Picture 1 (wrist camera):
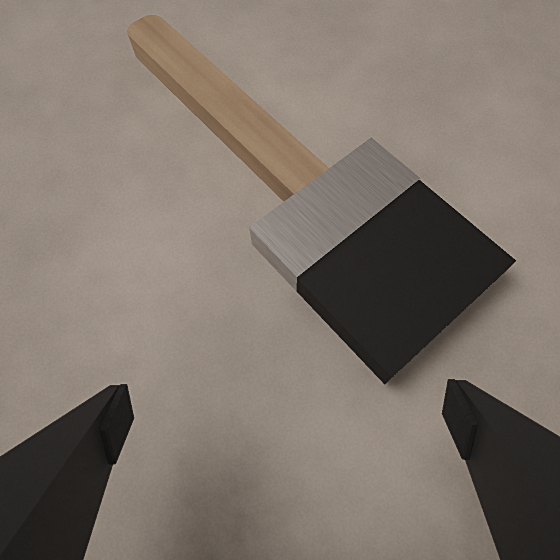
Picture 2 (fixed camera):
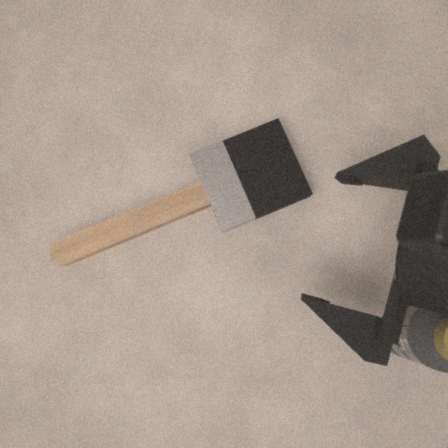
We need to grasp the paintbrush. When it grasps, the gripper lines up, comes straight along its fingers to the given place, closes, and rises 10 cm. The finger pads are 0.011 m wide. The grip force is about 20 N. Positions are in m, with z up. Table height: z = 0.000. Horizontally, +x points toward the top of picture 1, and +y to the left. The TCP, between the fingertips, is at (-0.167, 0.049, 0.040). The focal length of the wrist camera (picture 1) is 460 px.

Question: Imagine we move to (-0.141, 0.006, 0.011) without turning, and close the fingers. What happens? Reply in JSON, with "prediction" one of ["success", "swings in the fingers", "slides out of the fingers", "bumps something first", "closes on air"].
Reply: {"prediction": "slides out of the fingers"}
